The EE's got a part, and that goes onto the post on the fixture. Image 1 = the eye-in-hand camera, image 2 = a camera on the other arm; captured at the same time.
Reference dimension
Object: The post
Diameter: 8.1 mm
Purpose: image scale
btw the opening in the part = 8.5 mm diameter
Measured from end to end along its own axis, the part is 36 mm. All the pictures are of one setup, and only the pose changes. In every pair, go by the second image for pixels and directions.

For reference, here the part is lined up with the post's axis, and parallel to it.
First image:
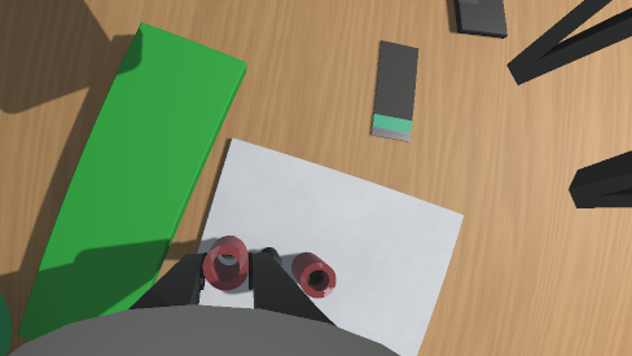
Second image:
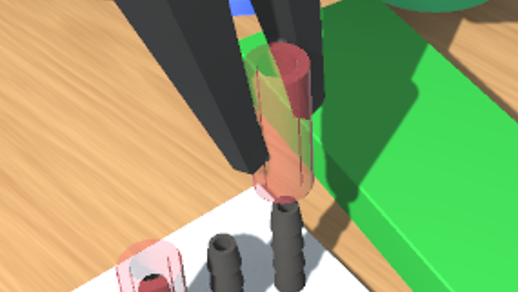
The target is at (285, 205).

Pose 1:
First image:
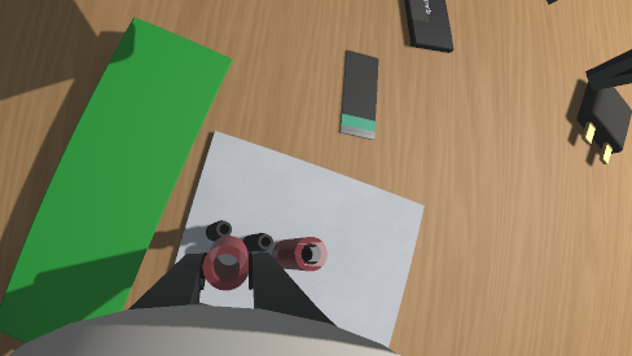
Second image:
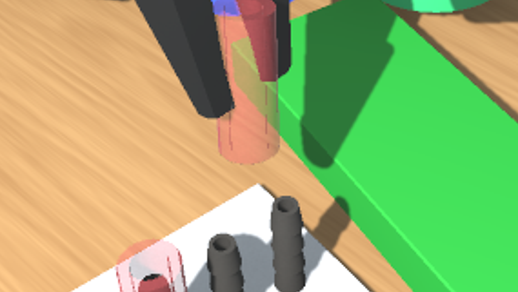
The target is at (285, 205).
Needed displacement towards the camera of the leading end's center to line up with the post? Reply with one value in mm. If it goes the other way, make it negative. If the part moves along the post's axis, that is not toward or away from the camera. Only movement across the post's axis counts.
7
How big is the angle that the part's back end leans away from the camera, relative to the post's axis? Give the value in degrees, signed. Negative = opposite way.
13
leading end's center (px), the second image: (249, 148)
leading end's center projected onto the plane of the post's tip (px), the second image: (252, 187)

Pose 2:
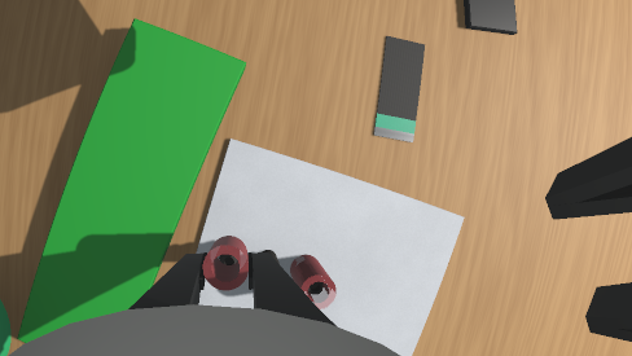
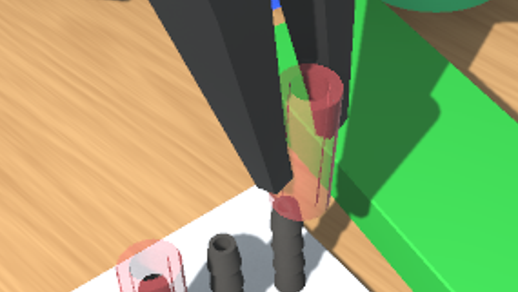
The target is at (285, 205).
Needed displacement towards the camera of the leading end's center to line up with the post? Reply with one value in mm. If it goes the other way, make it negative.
-3
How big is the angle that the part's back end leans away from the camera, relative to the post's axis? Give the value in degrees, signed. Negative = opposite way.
-3
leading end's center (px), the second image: (299, 197)
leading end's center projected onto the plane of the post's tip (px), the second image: (300, 213)
